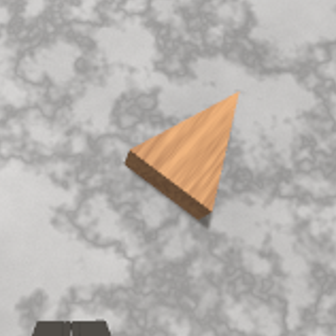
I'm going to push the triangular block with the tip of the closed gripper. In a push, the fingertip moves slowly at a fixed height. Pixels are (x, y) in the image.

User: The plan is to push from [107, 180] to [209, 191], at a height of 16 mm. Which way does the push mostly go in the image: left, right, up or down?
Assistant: right

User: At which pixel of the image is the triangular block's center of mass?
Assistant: [187, 157]

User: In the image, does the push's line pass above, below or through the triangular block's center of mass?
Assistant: Below it

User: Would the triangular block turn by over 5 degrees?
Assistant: Yes.
